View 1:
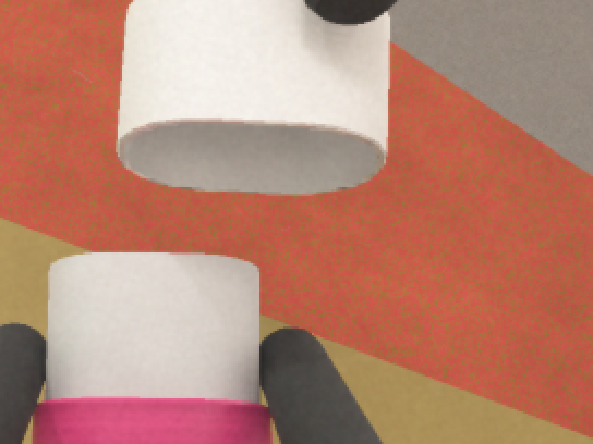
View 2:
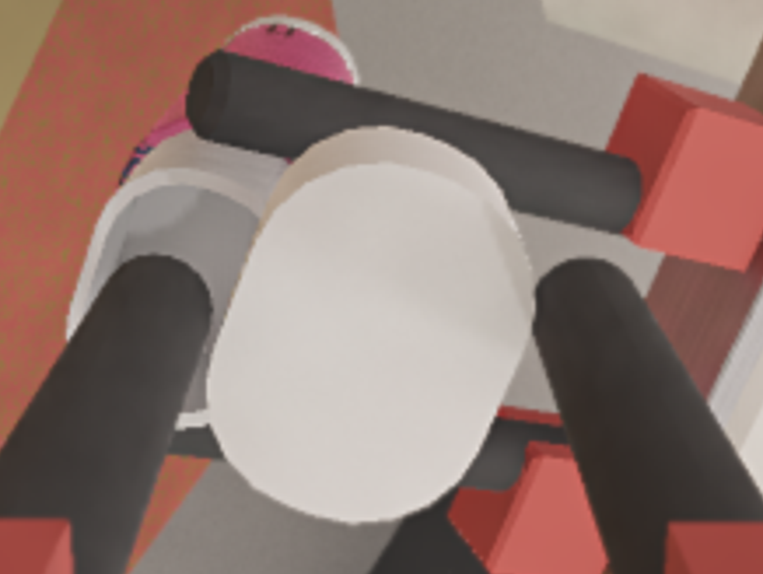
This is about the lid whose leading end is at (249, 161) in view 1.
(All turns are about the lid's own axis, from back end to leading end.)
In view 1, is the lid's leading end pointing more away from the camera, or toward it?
Toward

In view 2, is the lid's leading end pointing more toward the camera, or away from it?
Away

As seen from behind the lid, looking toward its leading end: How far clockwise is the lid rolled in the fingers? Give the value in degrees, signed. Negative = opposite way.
+21.5
